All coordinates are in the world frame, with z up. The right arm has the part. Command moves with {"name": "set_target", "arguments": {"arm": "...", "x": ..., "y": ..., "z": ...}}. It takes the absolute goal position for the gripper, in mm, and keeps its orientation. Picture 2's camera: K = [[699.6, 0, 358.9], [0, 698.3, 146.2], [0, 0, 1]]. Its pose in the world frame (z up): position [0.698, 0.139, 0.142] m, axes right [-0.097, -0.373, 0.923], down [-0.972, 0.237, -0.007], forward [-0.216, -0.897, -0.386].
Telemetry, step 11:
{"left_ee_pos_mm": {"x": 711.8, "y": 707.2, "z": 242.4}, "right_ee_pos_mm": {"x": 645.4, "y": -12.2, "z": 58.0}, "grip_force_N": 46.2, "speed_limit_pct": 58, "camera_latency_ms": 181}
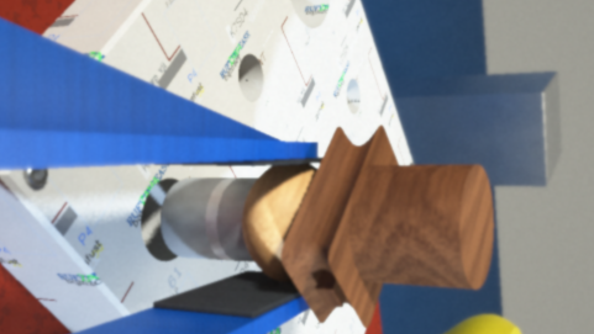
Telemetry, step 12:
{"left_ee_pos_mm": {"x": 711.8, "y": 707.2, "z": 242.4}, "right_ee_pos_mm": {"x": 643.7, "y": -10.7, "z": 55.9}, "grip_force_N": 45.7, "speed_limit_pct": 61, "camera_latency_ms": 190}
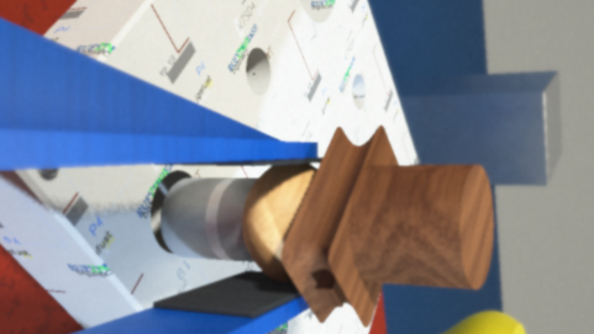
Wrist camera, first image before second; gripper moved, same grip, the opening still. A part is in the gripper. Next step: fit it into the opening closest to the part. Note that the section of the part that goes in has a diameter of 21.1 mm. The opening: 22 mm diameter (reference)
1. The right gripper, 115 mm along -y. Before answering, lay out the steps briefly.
Now at {"x": 643.7, "y": -10.7, "z": 55.9}
Move by {"x": 0.0, "y": -115.0, "z": 0.0}
x: 643.7 + 0.0 = 643.7
y: -10.7 - 115.0 = -125.7
z: 55.9 + 0.0 = 55.9
Answer: {"name": "set_target", "arguments": {"arm": "right", "x": 643.7, "y": -125.7, "z": 55.9}}
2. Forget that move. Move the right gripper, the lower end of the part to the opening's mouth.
{"name": "set_target", "arguments": {"arm": "right", "x": 645.7, "y": -9.5, "z": 54.6}}
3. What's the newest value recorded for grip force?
45.7 N
